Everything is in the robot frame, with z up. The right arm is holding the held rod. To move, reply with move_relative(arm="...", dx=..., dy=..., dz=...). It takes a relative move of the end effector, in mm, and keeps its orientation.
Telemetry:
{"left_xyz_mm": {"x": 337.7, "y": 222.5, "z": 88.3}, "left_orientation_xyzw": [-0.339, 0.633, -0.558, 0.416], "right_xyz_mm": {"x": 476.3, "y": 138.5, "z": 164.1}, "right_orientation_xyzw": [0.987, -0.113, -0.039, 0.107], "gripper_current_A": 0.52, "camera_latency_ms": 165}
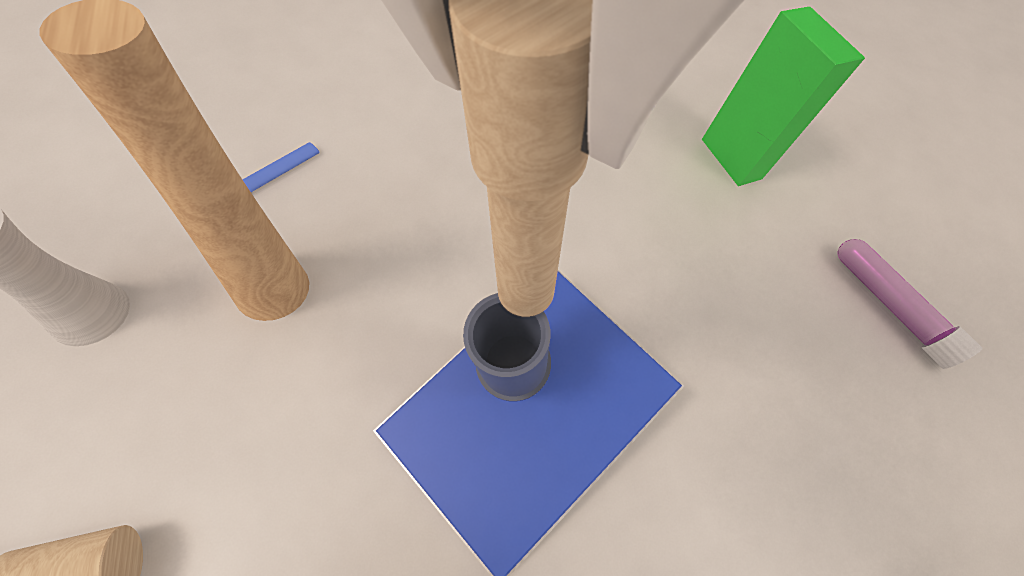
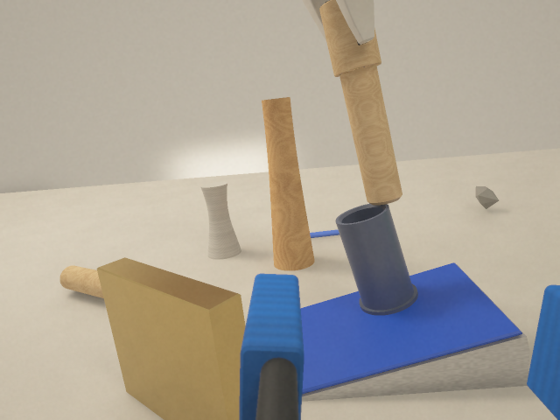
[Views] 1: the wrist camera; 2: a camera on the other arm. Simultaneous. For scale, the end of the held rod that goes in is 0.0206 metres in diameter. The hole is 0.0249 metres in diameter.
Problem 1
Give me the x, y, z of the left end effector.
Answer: {"x": 337.7, "y": 222.5, "z": 88.3}
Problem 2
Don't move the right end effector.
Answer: move_relative(arm="right", dx=0.0, dy=0.0, dz=0.0)
